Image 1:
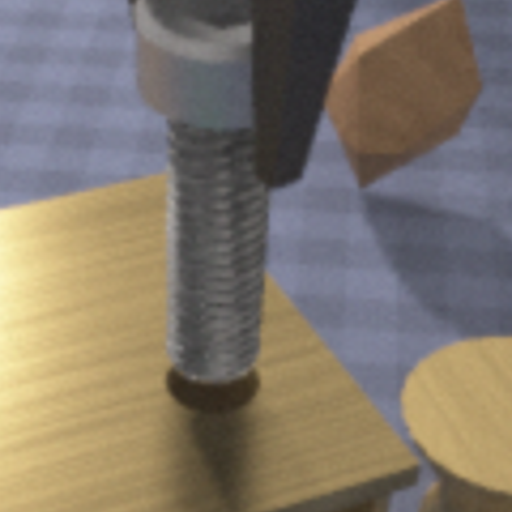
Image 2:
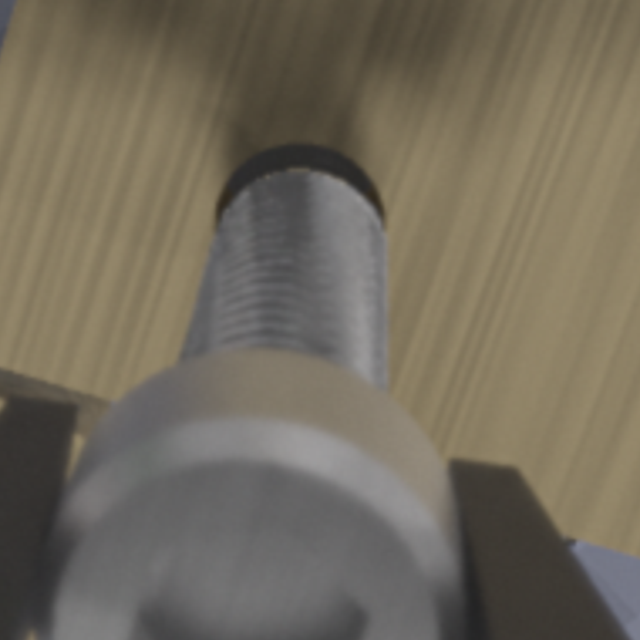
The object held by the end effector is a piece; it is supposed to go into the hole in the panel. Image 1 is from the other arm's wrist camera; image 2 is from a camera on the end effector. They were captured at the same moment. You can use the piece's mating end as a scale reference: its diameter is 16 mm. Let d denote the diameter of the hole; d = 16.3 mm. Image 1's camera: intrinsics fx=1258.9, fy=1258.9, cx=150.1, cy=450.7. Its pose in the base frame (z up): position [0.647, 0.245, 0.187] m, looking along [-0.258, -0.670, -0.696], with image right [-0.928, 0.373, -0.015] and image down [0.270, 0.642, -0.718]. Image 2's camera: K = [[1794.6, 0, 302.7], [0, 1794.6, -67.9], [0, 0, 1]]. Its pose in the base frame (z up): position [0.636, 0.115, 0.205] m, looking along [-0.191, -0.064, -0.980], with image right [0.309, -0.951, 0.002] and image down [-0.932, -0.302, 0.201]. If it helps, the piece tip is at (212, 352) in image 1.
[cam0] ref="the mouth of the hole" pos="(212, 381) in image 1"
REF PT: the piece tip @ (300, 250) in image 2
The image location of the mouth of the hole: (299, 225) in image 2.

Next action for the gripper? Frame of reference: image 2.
Swing the piece's rear end 3 degrees right, pivoting on its leading end. Then guide it straight in.
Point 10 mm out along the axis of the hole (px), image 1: (213, 335)
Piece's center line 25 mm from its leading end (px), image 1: (217, 232)
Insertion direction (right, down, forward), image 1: [0.02, 0.72, 0.70]
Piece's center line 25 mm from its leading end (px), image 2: (284, 363)
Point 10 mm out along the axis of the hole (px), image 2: (299, 266)
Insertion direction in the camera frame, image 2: [0.00, -0.20, 0.98]
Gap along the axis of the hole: 6.4 mm
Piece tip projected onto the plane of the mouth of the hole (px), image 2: (299, 224)
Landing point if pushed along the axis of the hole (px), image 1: (212, 381)
